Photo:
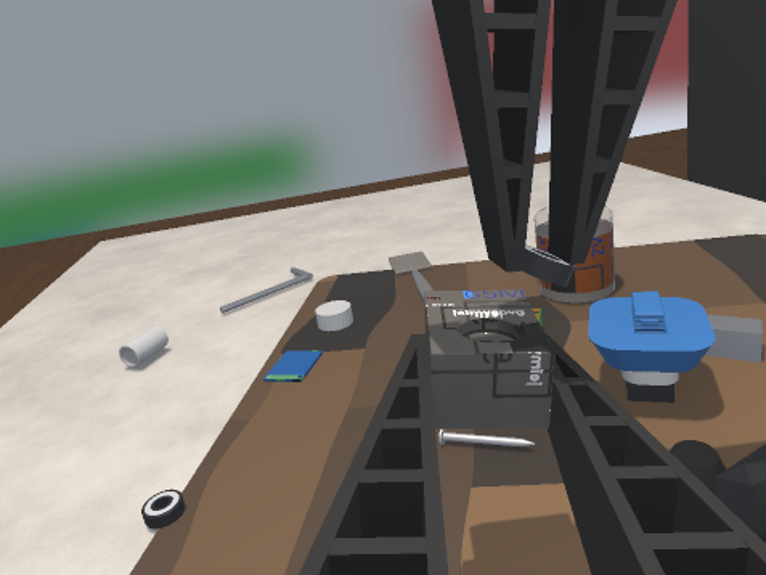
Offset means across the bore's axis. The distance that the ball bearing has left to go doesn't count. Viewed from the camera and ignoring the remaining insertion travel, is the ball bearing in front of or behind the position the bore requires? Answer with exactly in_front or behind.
behind

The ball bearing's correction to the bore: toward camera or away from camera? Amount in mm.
Toward camera, 6.9 mm.

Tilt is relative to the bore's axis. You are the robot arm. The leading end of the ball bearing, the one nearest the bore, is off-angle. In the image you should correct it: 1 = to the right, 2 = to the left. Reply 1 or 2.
1

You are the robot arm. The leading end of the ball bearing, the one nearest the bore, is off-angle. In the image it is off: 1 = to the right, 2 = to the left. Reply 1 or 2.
2

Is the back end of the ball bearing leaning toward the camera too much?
No

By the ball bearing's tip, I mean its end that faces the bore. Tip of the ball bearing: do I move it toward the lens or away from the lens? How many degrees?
Away from the lens, 12°

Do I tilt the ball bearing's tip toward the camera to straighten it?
No.

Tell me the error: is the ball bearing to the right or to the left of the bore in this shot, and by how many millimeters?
To the right, 12.0 millimeters
